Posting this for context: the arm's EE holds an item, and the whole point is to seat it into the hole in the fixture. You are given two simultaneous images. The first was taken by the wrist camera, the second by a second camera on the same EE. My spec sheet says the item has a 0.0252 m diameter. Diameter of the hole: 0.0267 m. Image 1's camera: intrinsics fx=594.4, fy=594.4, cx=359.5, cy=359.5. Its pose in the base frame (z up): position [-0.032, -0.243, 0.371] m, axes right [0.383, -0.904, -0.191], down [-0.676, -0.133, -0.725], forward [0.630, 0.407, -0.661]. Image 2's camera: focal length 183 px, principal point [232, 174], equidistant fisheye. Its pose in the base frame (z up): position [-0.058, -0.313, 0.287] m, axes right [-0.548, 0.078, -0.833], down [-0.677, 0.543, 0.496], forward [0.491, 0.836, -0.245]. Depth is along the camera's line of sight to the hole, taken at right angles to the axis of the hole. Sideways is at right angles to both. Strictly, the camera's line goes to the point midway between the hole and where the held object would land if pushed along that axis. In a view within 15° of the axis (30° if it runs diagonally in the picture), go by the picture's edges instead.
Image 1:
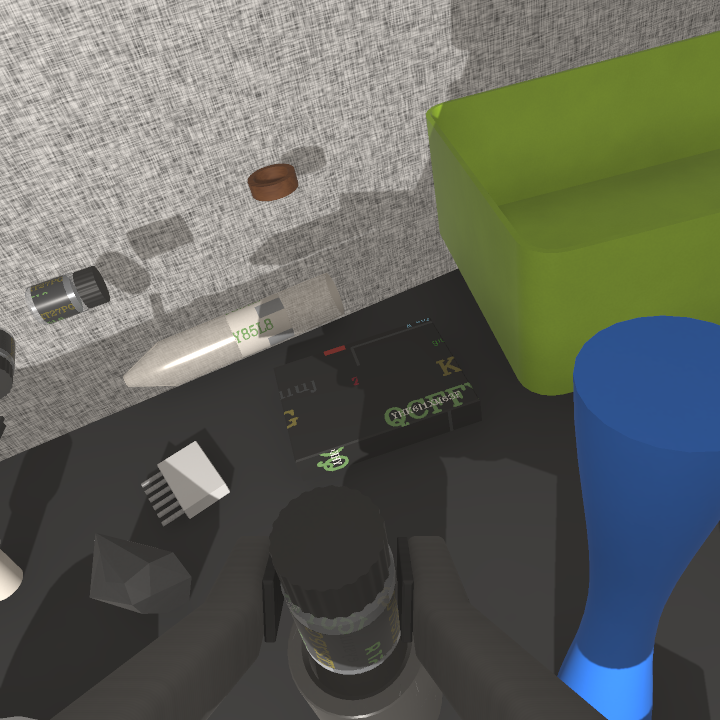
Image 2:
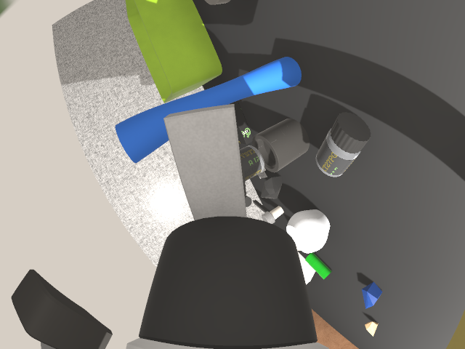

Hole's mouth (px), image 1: [356, 638]
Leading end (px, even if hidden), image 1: [352, 623]
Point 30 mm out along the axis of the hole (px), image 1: [330, 583]
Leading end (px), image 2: [256, 158]
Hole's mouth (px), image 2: [264, 154]
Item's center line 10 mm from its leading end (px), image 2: [247, 162]
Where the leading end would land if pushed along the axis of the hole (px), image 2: [264, 153]
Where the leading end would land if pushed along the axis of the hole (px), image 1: [359, 638]
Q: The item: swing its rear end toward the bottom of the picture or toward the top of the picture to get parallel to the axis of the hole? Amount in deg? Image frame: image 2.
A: 3° down
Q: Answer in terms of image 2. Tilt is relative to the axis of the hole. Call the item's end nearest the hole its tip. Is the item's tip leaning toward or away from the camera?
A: It's leaning away from the camera.
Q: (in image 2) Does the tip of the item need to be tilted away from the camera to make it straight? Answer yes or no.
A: no
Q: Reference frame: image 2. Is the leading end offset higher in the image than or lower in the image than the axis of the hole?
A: Higher
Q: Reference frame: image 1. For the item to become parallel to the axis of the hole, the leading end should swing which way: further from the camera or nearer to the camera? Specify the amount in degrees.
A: 2° nearer
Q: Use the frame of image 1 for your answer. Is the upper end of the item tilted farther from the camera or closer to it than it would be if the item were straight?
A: closer
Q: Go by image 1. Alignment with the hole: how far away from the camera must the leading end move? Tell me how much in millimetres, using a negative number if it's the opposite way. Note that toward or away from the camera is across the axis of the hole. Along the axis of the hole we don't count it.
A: 0
